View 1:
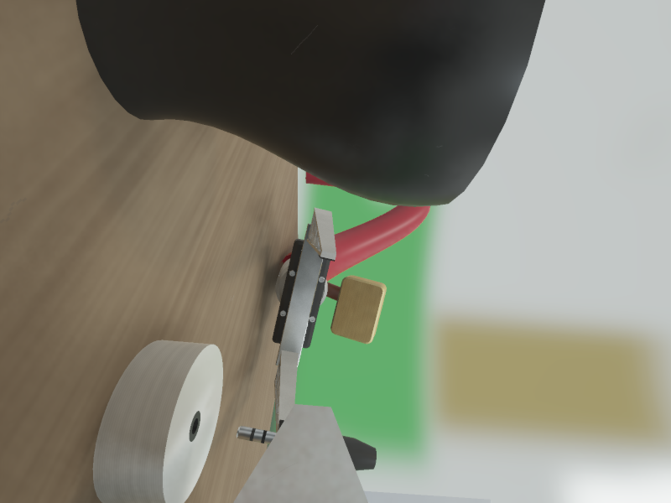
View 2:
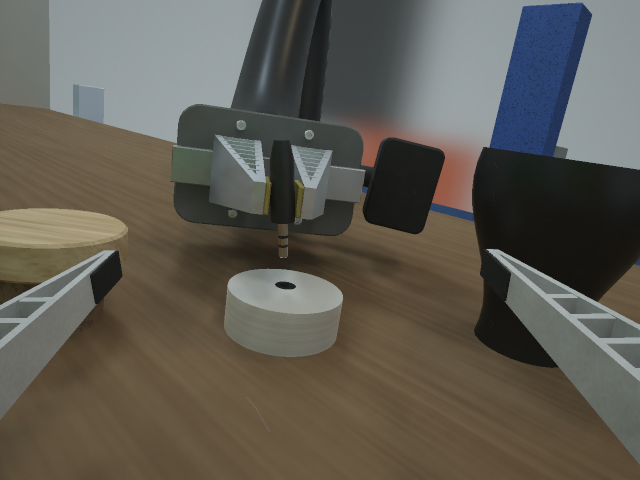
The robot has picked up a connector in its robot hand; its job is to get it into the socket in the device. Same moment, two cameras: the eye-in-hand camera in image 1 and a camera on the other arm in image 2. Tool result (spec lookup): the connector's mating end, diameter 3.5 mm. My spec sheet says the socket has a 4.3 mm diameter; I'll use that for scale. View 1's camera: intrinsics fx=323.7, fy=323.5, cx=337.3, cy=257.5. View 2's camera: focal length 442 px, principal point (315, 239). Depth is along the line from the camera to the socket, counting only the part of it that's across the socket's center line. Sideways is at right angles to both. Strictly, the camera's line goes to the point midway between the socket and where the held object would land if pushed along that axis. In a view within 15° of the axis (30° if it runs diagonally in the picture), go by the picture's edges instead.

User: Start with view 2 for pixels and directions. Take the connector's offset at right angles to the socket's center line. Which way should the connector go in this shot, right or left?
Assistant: It should go right.
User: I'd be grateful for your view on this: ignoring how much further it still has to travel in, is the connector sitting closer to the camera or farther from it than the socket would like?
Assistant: closer
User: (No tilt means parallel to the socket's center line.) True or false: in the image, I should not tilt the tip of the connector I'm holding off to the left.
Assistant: False
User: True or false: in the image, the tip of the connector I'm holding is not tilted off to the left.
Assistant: True
